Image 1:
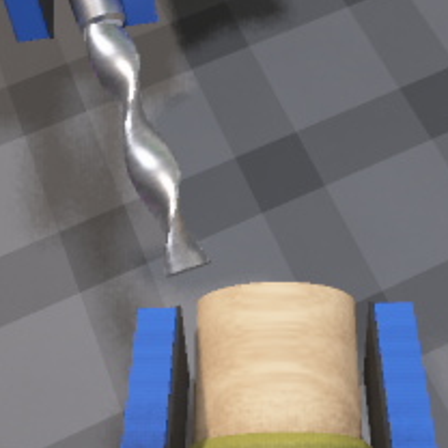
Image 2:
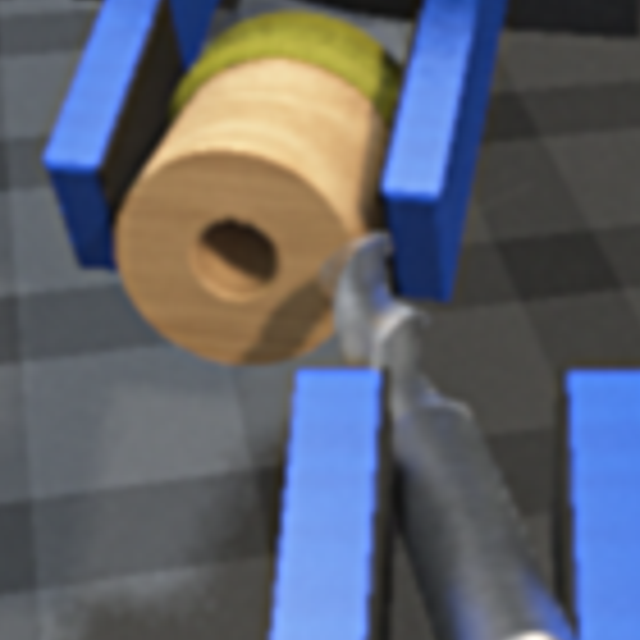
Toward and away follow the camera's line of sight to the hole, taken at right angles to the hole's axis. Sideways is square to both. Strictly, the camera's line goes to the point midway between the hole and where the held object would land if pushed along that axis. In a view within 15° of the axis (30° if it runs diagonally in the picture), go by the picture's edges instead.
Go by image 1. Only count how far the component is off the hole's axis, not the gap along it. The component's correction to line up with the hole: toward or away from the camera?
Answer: Away
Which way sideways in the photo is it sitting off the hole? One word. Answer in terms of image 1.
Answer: left
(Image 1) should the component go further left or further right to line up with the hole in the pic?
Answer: further right
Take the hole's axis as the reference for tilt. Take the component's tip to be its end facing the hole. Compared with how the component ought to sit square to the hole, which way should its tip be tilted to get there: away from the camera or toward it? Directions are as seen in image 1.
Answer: Toward it
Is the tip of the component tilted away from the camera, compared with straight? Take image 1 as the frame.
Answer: Yes
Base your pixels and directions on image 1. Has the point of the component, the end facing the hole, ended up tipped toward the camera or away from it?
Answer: Away from it
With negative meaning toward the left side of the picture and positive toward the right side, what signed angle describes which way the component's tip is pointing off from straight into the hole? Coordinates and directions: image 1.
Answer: +20°
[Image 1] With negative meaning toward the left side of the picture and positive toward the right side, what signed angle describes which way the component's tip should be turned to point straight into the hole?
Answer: -20°
